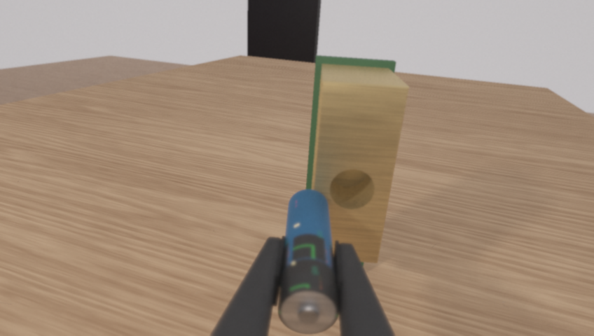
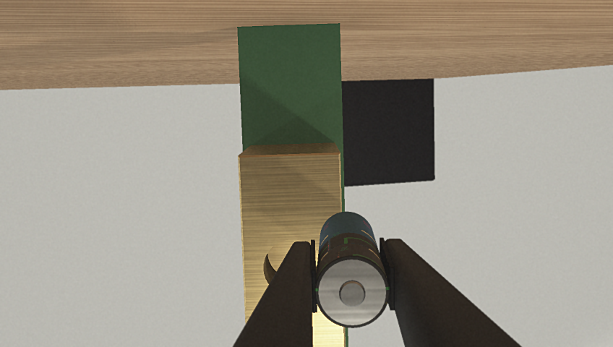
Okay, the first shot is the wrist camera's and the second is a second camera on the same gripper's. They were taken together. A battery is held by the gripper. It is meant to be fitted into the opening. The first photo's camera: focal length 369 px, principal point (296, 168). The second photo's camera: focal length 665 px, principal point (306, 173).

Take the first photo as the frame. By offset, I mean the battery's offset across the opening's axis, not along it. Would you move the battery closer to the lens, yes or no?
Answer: Yes

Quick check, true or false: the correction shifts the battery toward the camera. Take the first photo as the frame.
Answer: True

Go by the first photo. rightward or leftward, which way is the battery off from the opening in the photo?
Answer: leftward

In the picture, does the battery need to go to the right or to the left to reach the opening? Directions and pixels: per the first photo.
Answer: It needs to go to the right.

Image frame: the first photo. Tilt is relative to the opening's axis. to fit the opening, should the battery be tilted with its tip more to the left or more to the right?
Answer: right

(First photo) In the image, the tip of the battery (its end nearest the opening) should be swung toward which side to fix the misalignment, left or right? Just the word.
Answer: right
